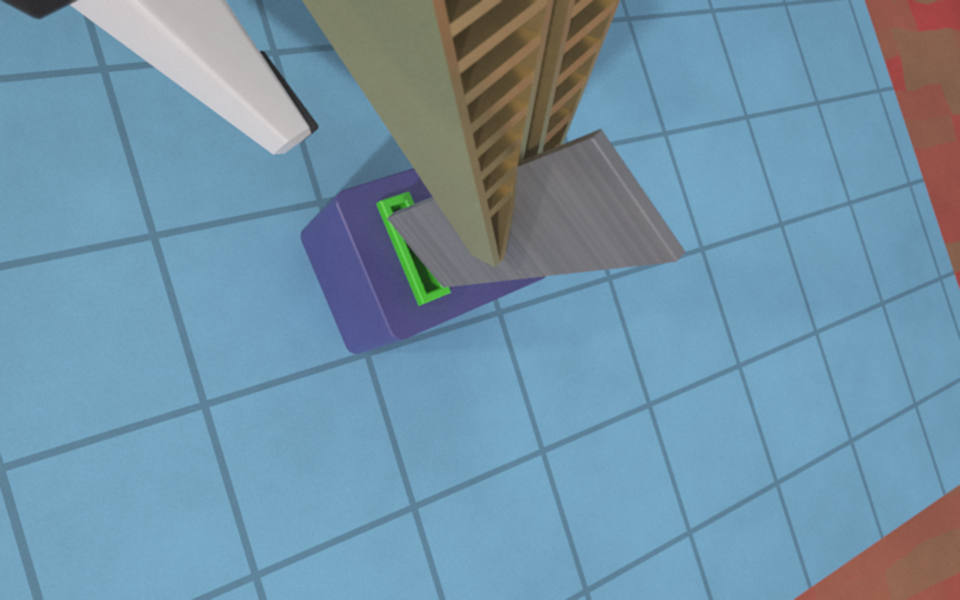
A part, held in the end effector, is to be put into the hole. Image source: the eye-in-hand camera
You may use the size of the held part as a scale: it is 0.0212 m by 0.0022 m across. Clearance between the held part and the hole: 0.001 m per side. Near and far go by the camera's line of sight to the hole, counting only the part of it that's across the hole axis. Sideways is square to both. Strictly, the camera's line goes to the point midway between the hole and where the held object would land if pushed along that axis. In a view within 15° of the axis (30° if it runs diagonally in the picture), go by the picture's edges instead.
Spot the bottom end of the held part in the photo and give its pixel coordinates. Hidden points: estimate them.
[418, 250]
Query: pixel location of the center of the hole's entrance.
[416, 246]
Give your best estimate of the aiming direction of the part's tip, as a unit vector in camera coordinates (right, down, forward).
[-0.44, 0.03, 0.90]
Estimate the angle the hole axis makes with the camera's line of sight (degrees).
25.6
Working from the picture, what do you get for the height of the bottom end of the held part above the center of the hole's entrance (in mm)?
7.6
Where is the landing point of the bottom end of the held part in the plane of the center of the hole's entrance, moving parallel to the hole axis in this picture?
[406, 257]
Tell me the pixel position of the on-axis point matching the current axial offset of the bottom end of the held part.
[428, 239]
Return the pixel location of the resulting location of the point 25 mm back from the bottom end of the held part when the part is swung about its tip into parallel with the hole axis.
[463, 224]
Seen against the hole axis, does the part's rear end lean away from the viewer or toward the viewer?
Toward
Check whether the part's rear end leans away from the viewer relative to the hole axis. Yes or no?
No
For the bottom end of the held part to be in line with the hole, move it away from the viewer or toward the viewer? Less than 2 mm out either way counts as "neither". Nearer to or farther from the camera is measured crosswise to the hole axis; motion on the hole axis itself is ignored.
Away
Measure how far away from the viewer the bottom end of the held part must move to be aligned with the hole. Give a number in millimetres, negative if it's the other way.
3.8
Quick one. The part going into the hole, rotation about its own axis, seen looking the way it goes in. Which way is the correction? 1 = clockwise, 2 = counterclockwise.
1
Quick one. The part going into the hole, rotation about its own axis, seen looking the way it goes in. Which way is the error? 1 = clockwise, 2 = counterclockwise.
2
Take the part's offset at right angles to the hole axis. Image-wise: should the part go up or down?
Up
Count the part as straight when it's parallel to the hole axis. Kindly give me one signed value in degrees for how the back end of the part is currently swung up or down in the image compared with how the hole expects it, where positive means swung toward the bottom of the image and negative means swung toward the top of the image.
+5.9°
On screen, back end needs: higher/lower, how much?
Higher, 5.9°
